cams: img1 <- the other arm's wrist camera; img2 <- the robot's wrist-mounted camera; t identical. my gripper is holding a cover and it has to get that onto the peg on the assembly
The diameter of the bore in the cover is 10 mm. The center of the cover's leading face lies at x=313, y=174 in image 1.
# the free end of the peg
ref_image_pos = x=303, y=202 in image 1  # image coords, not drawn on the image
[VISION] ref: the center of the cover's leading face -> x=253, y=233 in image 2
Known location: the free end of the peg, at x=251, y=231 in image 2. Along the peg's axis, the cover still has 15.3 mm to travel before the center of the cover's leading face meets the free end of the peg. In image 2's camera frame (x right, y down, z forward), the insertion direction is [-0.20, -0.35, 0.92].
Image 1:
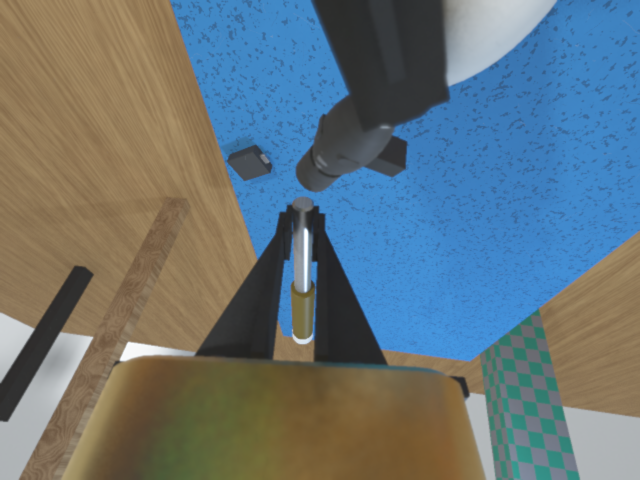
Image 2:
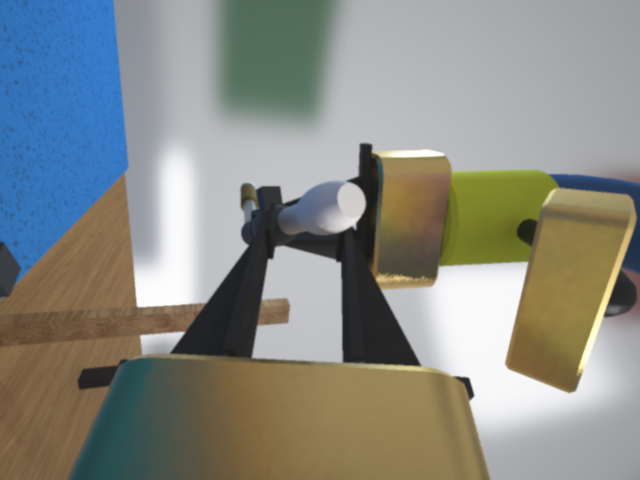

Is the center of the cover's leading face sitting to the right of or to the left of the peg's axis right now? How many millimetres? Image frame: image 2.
Right, 0.6 mm

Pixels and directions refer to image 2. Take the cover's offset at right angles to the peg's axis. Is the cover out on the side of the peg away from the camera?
No

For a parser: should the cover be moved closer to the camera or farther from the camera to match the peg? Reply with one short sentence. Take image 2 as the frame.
It should be moved farther from the camera.

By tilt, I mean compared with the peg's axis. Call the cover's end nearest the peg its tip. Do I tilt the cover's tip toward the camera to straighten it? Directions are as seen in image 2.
Yes.

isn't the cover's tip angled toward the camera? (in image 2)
no

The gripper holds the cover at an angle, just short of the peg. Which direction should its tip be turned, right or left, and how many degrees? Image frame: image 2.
Right, 23 degrees

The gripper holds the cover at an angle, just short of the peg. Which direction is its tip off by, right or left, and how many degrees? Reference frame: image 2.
Left, 23 degrees
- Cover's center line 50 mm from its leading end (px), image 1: x=393, y=93
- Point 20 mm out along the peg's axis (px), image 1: x=303, y=163
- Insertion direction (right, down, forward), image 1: [-0.02, 0.64, 0.77]
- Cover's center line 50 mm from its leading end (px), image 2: x=296, y=219
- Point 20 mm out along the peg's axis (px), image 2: x=252, y=242
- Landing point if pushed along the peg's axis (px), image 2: x=252, y=225
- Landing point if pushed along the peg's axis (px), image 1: x=312, y=203

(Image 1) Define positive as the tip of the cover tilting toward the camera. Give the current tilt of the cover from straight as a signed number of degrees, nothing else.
-25

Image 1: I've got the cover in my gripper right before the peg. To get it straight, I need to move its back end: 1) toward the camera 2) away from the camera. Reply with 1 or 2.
2
